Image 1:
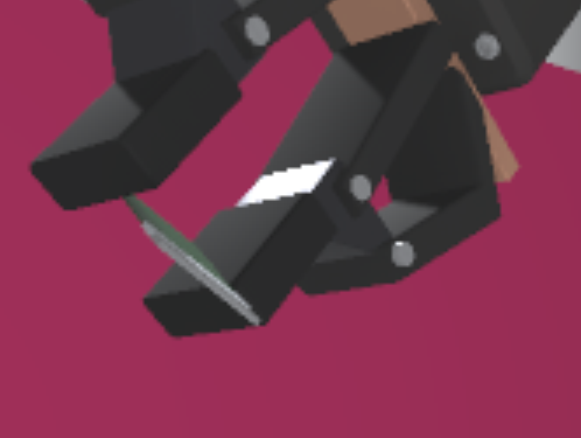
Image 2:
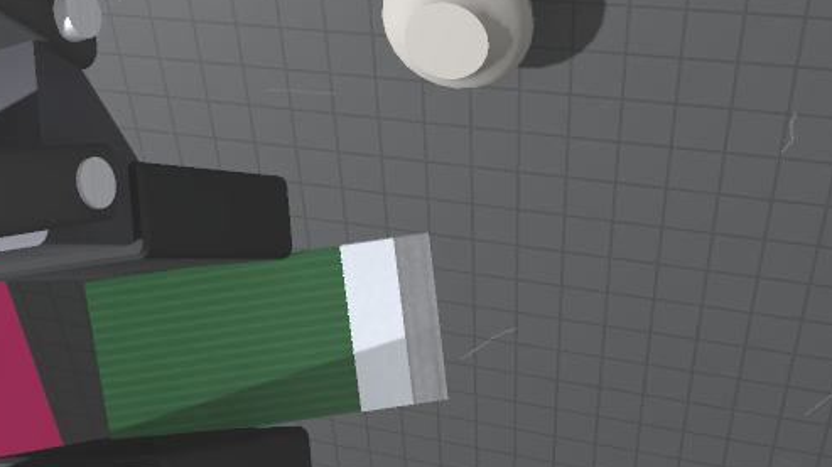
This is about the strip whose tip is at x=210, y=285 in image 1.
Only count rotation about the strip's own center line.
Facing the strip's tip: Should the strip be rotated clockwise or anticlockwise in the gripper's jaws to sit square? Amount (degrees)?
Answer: 12° clockwise
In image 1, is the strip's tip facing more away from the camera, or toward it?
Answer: Toward
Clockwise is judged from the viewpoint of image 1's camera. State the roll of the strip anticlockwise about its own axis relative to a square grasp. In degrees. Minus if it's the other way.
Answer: 12
